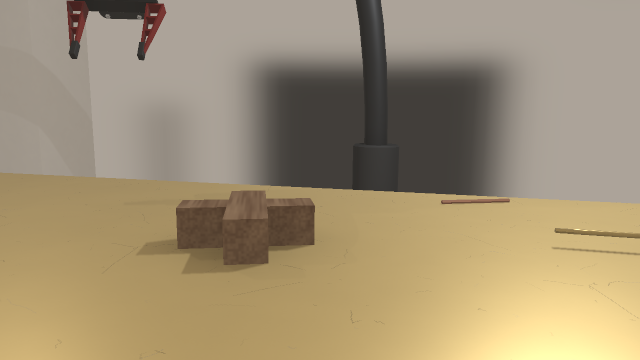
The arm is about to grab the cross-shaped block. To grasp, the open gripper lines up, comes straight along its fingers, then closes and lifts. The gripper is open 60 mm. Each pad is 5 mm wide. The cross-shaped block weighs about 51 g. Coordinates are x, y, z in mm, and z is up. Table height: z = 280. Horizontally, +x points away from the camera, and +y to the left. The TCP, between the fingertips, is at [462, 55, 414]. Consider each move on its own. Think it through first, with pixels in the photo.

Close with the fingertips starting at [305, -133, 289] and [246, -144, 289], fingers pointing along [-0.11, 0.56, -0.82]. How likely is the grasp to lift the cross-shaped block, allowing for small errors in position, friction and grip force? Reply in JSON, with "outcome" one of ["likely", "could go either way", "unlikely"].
Open fingertips: [279, 214] and [289, 238]
Their height above the table: 9 mm
Way in: clear.
The fingers overlap it by 21 mm from their tips.
Width at the pads: 23 mm
Once gripped, the pads press on it head-on.
Weight: about 51 g
Center of mass: [247, 222]
The pads can hold that.
Answer: {"outcome": "likely"}

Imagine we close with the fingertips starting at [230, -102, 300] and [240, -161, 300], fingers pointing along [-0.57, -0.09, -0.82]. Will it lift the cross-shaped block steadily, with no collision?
Open fingertips: [208, 225] and [319, 222]
Their height above the table: 20 mm
Way in: clear.
The fingers overlap it by 8 mm from their tips.
Width at the pads: 24 mm
Once gripped, the pads press on it about 5° from head-on.
Weight: about 51 g
Center of mass: [247, 222]
The pads can hold that.
Answer: Yes

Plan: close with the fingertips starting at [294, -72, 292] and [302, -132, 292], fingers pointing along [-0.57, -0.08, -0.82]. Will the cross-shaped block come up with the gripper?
Open fingertips: [188, 213] and [277, 211]
Their height above the table: 12 mm
Way in: clear.
The fingers overlap it by 17 mm from their tips.
Width at the pads: 25 mm
Once gripped, the pads press on it head-on.
Weight: about 51 g
Center of mass: [247, 222]
The pads can hold that.
Answer: Yes

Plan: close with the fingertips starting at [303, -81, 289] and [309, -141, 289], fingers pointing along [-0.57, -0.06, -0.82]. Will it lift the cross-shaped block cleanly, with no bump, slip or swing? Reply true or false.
Open fingertips: [205, 214] and [291, 213]
Their height above the table: 9 mm
Way in: clear.
The fingers overlap it by 15 mm from their tips.
Width at the pads: 23 mm
Once gripped, the pads press on it head-on.
Weight: about 51 g
Center of mass: [247, 222]
The pads can hold that.
Answer: true

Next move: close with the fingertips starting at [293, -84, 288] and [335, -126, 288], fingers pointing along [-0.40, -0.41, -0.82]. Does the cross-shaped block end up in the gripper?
Open fingertips: [205, 220] and [274, 207]
Their height above the table: 8 mm
Way in: clear.
The fingers overlap it by 6 mm from their tips.
They only catch its edge, so the first finger pushes it aside.
Answer: No.

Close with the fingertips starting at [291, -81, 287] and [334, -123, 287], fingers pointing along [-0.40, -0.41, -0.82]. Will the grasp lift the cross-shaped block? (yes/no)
Open fingertips: [200, 221] and [269, 208]
Their height above the table: 7 mm
Way in: clear.
The fingers overlap it by 5 mm from their tips.
They meet a corner or a slope.
That's too steep for friction to hold.
Answer: no
